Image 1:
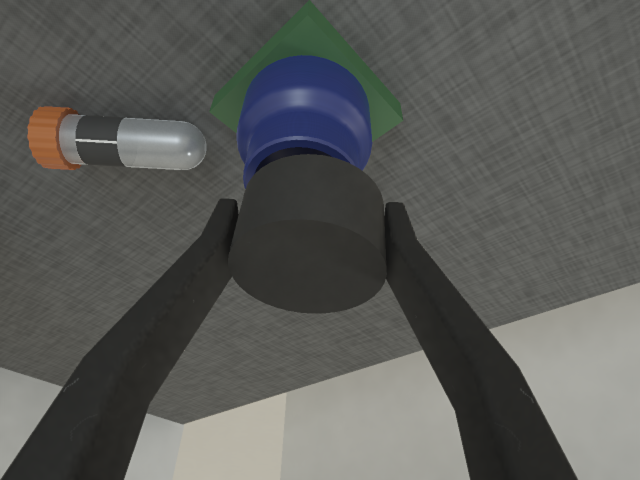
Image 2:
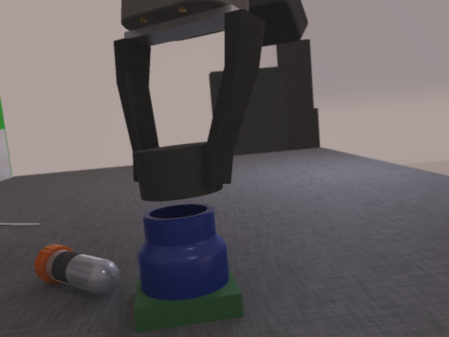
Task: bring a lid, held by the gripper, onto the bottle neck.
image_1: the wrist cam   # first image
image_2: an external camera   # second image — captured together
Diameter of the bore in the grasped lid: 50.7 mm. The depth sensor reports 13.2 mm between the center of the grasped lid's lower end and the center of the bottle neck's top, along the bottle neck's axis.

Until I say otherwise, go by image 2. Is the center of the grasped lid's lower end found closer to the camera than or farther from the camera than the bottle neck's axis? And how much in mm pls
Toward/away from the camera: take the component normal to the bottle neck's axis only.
3.9 mm closer
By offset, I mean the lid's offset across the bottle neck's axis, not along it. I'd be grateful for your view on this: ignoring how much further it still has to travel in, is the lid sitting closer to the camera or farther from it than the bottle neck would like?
closer
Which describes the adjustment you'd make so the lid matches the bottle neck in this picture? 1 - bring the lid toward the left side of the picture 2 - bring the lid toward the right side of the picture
1
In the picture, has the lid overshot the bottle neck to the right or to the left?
It has overshot to the right.
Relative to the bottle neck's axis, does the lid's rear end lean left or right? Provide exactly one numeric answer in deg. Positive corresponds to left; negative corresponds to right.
2
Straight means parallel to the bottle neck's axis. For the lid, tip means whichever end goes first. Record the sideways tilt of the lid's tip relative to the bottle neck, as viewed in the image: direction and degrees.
Right, 2°
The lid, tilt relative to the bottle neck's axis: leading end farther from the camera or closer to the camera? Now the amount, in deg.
1° closer
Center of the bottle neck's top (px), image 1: (301, 185)
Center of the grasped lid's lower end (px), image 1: (313, 209)
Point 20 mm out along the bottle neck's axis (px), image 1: (298, 221)
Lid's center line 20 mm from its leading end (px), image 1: (309, 248)
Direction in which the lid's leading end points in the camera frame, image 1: [0.06, -0.76, 0.64]
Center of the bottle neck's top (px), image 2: (178, 210)
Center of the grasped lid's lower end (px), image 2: (182, 192)
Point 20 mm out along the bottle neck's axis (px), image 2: (175, 182)
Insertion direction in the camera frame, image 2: [0.08, 0.99, 0.13]
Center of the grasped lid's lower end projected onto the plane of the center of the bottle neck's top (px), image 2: (184, 211)
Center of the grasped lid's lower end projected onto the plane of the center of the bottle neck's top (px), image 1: (314, 186)
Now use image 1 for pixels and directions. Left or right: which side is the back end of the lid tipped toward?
Left
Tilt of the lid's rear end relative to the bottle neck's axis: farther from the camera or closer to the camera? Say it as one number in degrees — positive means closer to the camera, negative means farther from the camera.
-1
